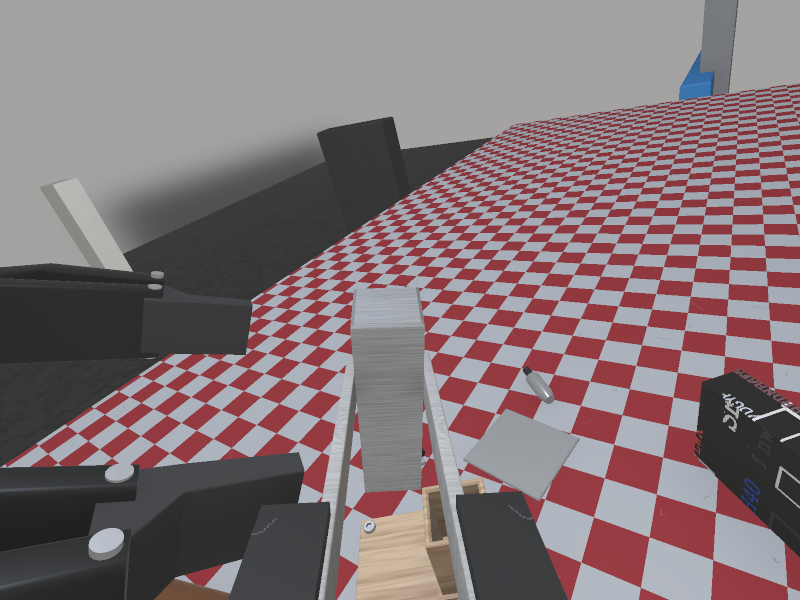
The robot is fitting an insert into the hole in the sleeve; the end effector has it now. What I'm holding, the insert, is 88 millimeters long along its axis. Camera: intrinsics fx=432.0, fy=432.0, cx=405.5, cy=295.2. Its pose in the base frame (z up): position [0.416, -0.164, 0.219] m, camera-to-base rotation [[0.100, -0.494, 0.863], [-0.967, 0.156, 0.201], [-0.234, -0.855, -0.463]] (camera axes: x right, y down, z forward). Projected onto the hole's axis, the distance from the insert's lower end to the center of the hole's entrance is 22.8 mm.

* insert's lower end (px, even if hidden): [392, 468]
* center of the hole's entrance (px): [455, 510]
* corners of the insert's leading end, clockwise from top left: [368, 449], [414, 447], [417, 488], [368, 491]
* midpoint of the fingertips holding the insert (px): [389, 367]
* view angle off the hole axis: 35°
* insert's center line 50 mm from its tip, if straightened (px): [360, 383]
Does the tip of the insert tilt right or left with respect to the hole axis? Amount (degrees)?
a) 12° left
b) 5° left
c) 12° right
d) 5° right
a
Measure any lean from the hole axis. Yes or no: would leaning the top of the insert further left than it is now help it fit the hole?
yes
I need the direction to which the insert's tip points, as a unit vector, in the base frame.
[0.04, 0.24, -0.97]
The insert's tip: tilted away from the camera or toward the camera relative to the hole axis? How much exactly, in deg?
away, 7°
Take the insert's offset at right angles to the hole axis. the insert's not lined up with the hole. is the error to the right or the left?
to the left
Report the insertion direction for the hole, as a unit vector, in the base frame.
[0.00, 0.00, -1.00]
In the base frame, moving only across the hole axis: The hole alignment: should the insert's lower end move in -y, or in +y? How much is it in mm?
-y, 24 mm
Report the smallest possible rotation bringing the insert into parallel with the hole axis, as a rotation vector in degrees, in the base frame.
[-14, 3, 0]
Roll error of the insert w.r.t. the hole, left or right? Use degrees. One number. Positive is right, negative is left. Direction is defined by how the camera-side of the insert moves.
+1
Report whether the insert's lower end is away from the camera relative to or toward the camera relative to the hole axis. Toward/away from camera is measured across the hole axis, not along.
away
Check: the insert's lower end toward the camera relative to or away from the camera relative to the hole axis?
away
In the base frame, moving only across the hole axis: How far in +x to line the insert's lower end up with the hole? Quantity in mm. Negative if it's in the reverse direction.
-6
